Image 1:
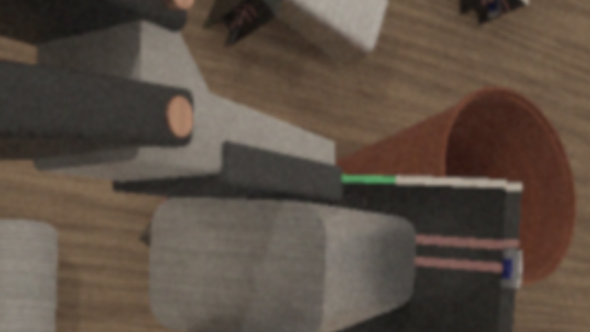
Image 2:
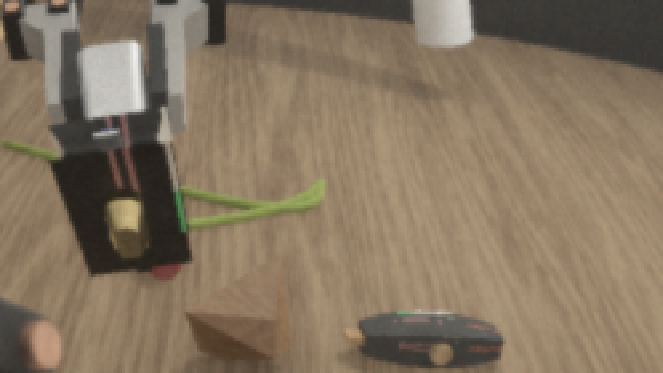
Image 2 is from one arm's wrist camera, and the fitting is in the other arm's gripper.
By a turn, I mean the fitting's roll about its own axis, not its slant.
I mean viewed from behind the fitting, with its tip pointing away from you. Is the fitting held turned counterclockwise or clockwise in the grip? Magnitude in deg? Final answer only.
clockwise, 4 degrees
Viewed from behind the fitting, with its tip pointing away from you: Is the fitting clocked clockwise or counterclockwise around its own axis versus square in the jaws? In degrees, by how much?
clockwise, 4 degrees
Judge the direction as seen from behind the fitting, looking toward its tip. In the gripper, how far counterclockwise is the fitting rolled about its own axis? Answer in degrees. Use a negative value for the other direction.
-4
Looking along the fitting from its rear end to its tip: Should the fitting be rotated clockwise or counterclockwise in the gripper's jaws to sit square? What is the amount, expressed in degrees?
counterclockwise, 4 degrees
